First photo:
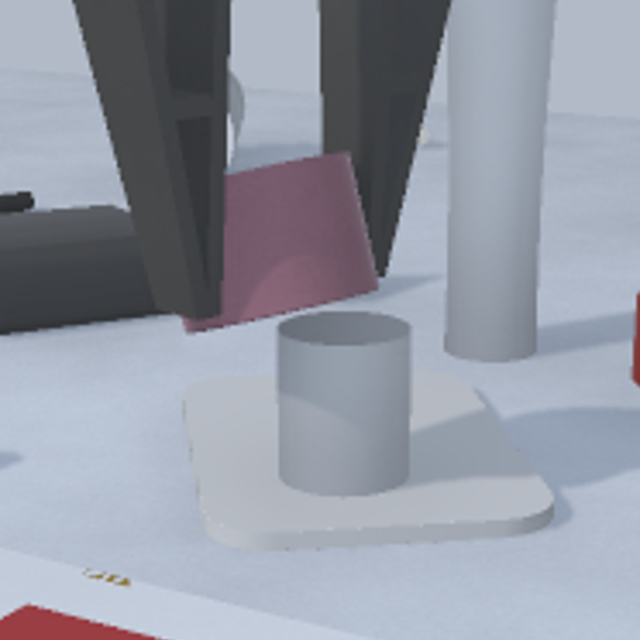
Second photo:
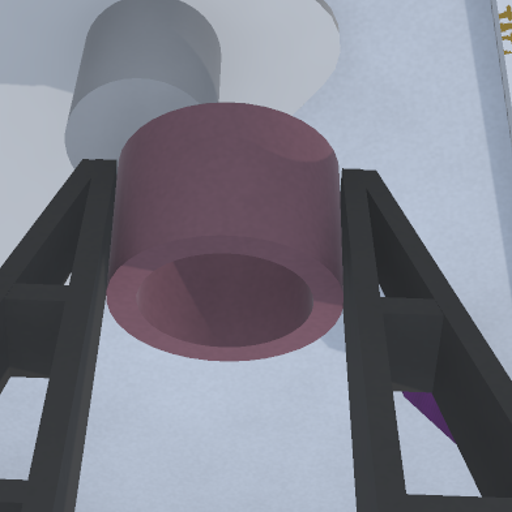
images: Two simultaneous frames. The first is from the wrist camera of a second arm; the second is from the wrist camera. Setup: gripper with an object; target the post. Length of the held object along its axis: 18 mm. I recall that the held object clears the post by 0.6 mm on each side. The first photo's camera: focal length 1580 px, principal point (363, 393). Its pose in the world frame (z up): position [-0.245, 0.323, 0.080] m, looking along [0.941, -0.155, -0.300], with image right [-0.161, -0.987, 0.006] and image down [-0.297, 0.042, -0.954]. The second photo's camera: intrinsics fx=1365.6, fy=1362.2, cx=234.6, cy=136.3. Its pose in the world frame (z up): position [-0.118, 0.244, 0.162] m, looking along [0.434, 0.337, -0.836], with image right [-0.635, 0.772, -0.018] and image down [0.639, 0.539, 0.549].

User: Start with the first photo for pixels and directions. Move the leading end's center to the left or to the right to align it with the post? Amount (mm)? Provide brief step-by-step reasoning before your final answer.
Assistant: Leading end at (283, 311), post at (344, 327)
Gap along the axis ≈ 4.1 mm
Pushed straight on, it lands at (283, 341)
Its miss has a component of 61.0 px to the left
Scale that way ≈ 7.42 px/mm
Offset = 61.0 / 7.42 = 8.2 mm
Final answer: 8.2 mm right
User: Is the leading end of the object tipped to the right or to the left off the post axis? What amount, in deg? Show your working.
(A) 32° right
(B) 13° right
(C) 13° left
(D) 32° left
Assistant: Leading end at (283, 311)
10 mm back along its center line: (265, 237)
If it were straight, that would be at (282, 237)
The difference has a component of 17.2 px to the left
At about 7.67 px/mm, that's 17.2 / 7.67 = 2.2 mm
Its rear end leans asin(2.2 / 10) = 13° that way, so its leading end points to the right
Final answer: B
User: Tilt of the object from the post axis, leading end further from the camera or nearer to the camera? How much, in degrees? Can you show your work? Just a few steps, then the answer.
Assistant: If it were straight, the object would be seen about 76° from end-on
It's seen about 88° from end-on
Its rear end leans 88 - 76 = 12° further from the camera, so its leading end points nearer to the camera
Final answer: 12° nearer
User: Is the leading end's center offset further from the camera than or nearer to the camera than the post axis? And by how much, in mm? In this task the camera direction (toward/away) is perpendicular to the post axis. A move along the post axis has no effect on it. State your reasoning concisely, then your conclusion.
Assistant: The first photo: leading end at (283, 311), post at (344, 327)
The second photo: leading end at (228, 171), post at (140, 143)
Let g be the gap along the axis, d the offset away from the first photo's camera, and s the offset to the right in the first photo
s ≈ -8.2 mm
In the first photo it looks 2.1 mm out along the axis: 0.97 g + 0.26 d + 0.01 s = 2.1
In the second photo it looks 10.8 mm across the axis (right is positive): -0.62 d - 0.79 s = 10.8
Solving: g = 4.1 mm, d = -7.0 mm
Final answer: 7.0 mm nearer
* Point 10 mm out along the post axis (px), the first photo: (344, 256)
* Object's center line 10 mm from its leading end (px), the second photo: (226, 240)
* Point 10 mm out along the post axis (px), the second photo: (134, 191)
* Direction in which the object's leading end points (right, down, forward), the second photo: [0.02, -0.78, 0.63]
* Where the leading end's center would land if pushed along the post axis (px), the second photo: (229, 152)
